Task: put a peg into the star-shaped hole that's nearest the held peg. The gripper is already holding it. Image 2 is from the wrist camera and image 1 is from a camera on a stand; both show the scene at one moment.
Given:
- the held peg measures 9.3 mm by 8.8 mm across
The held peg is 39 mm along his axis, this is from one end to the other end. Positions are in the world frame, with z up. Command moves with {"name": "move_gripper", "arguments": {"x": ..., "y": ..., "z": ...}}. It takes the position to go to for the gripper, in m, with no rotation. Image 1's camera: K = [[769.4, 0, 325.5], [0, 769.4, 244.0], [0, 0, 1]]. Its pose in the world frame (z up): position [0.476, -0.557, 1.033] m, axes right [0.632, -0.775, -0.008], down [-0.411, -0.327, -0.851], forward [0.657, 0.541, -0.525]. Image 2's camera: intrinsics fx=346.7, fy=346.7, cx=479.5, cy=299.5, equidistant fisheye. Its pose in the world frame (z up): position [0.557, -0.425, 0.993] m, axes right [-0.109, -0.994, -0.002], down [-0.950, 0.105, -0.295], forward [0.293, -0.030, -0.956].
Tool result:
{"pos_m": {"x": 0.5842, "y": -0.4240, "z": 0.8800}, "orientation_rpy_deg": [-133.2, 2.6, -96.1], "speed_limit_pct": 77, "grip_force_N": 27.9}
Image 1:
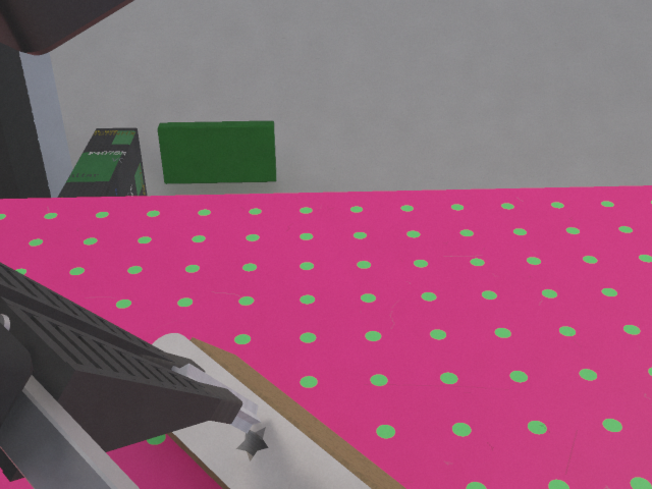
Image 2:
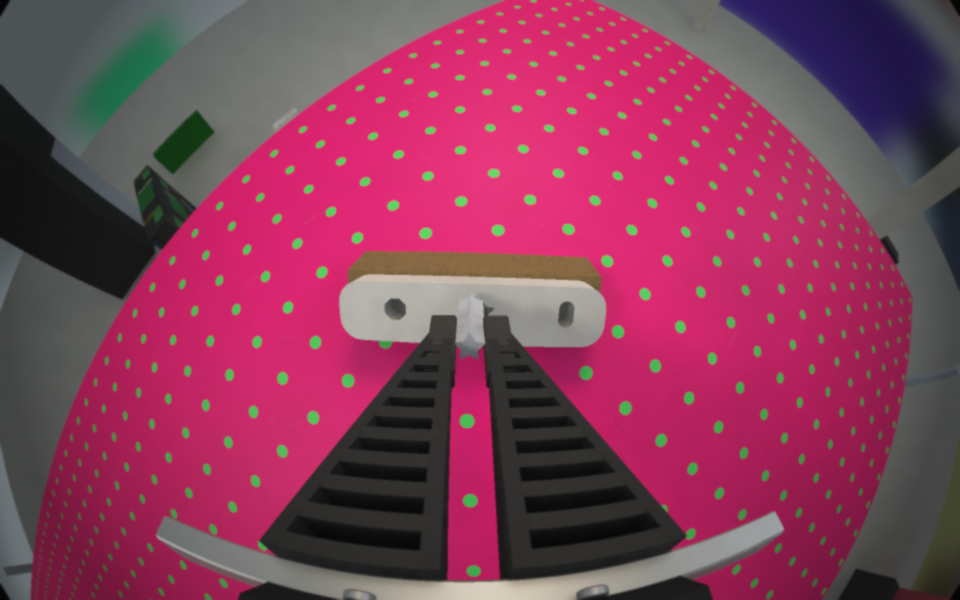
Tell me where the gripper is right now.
{"x": 0.5842, "y": -0.4240, "z": 0.8800}
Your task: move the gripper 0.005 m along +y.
{"name": "move_gripper", "arguments": {"x": 0.5842, "y": -0.4190, "z": 0.8800}}
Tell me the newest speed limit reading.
77%
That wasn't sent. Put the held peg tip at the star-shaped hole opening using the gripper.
{"name": "move_gripper", "arguments": {"x": 0.5819, "y": -0.4275, "z": 0.8734}}
